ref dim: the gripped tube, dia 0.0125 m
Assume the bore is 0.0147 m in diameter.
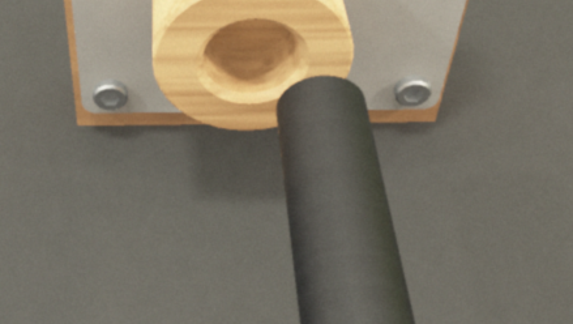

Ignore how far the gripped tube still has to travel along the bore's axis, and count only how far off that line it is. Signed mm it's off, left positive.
-8.6 mm
